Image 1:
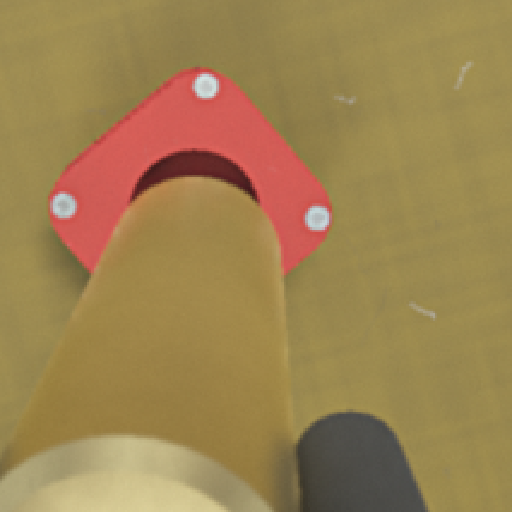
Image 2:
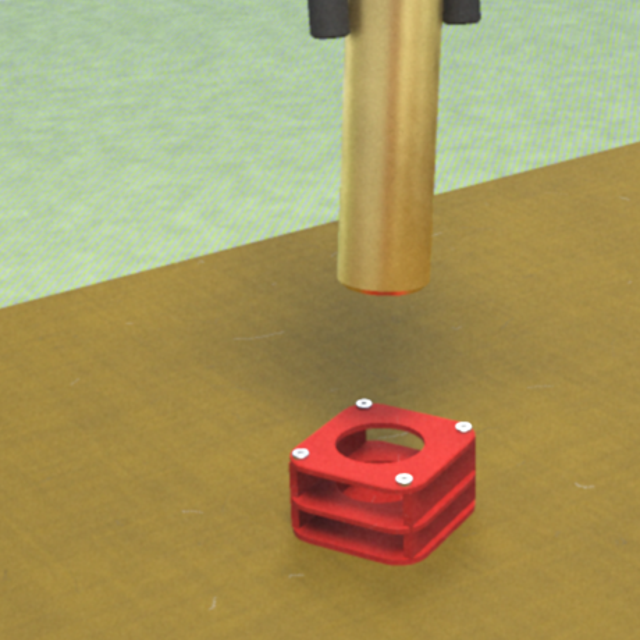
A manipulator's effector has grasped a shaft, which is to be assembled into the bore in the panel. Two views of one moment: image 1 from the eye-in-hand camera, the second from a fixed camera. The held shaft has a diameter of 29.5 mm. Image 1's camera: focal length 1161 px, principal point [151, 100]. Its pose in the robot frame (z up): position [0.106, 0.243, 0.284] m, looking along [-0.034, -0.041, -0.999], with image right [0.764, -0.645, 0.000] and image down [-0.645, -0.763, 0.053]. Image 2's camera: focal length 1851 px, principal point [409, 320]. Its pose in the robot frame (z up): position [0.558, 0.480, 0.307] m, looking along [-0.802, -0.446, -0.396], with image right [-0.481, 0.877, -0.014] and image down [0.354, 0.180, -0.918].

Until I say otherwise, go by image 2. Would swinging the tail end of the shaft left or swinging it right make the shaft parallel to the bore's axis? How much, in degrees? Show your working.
Tip at [383, 284]
50 mm back along its center line: [389, 129]
If it were straight, that would be at [380, 133]
The difference has a component of 9.5 px right
At about 3.25 px/mm, that's 9.5 / 3.25 = 2.9 mm
Its tail end leans asin(2.9 / 50) = 3° that way, so its tip points left
Answer: left, 3 deg
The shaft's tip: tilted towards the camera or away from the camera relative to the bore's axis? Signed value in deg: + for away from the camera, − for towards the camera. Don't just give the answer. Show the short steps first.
Tip at [383, 284]
50 mm back along its center line: [389, 129]
If it were straight, that would be at [380, 133]
The difference has a component of 5.2 px away from the camera
At about 0.98 px/mm, that's 5.2 / 0.98 = 5.3 mm
Its tail end leans asin(5.3 / 50) = 6° that way, so its tip points towards the camera
Answer: -6
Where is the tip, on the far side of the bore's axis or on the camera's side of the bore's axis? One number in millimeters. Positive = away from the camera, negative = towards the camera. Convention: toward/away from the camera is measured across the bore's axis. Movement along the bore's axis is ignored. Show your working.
Tip at [383, 284], bore at [379, 442]
Gap along the axis ≈ 56.5 mm
Pushed straight in, it lands at [386, 443]
Its miss has a component of 0.7 px towards the camera
Scale that way ≈ 1.39 px/mm
Offset = 0.7 / 1.39 = 0.5 mm
Answer: -0.5
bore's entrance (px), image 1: [194, 215]
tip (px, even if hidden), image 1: [195, 257]
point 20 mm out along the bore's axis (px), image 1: [198, 229]
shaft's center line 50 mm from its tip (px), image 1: [175, 358]
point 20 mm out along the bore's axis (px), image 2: [378, 387]
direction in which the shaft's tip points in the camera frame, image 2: [-0.04, 0.95, 0.30]
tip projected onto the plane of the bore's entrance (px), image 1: [185, 209]
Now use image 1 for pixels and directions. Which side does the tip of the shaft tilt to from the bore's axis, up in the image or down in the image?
up
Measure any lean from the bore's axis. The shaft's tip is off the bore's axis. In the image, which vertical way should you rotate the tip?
Down
